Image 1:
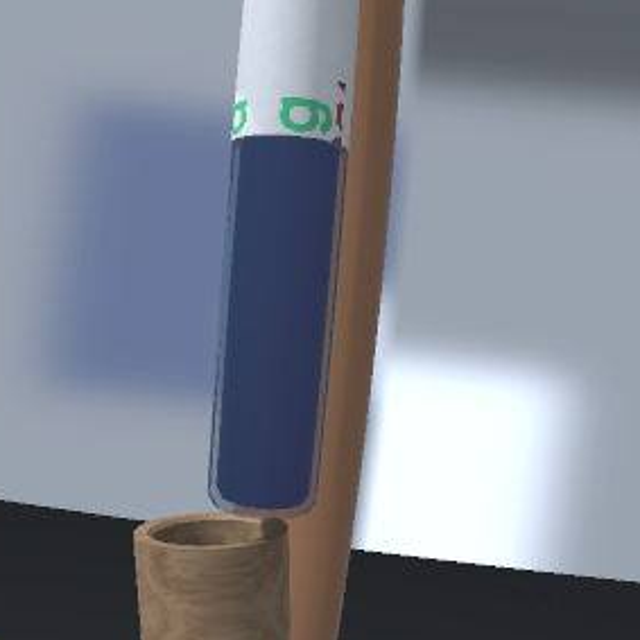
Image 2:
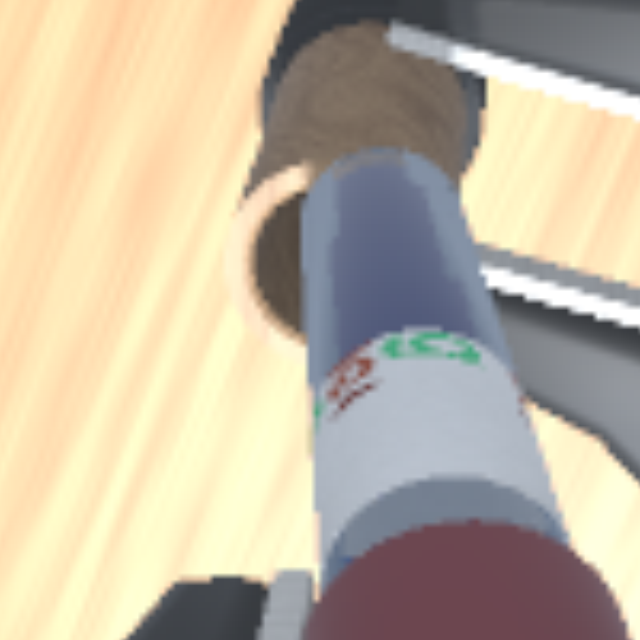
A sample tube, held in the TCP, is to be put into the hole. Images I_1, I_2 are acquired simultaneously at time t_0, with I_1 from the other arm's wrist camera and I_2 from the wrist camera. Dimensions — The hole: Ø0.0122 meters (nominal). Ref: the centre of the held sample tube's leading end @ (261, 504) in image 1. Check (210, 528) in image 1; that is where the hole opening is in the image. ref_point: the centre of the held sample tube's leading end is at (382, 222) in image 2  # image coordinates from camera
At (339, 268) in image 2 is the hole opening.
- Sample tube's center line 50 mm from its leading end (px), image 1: (301, 3)
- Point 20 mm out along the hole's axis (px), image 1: (203, 332)
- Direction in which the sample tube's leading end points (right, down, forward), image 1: [-0.08, 0.96, 0.27]
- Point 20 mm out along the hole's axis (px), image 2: (313, 400)
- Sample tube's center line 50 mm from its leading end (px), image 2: (445, 566)
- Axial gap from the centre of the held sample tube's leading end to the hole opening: 3 mm
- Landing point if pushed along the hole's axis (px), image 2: (384, 207)
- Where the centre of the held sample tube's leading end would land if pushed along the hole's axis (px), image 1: (262, 531)

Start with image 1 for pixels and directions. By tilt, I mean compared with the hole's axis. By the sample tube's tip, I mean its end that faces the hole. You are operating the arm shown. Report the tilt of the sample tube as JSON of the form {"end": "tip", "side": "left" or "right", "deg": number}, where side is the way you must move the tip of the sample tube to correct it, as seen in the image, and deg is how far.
{"end": "tip", "side": "right", "deg": 6}

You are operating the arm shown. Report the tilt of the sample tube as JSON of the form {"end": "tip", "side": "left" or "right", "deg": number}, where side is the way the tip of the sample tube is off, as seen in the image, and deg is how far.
{"end": "tip", "side": "left", "deg": 6}

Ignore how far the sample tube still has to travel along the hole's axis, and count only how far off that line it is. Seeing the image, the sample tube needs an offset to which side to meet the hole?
The left

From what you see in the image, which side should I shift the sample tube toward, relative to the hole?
The left

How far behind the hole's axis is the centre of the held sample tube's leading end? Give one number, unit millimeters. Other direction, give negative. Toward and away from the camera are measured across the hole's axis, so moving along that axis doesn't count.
-2

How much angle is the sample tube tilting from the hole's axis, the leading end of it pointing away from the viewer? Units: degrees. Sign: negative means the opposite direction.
+5
